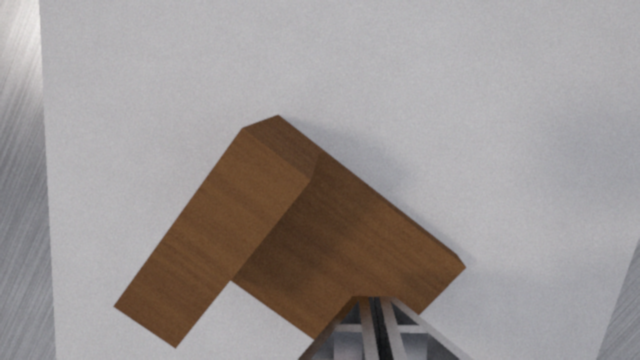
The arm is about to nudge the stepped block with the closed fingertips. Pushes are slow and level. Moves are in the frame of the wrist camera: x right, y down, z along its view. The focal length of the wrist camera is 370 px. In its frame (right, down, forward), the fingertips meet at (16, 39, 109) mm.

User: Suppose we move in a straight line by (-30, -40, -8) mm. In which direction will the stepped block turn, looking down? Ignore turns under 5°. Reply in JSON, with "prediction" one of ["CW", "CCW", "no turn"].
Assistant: {"prediction": "CCW"}

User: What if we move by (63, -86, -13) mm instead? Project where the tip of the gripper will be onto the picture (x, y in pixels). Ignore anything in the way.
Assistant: (620, 0)

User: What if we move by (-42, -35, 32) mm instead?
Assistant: (251, 191)

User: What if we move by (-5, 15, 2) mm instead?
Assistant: (354, 359)

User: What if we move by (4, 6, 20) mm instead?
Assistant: (376, 310)

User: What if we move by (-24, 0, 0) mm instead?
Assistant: (293, 313)

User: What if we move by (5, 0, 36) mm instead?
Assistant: (371, 280)
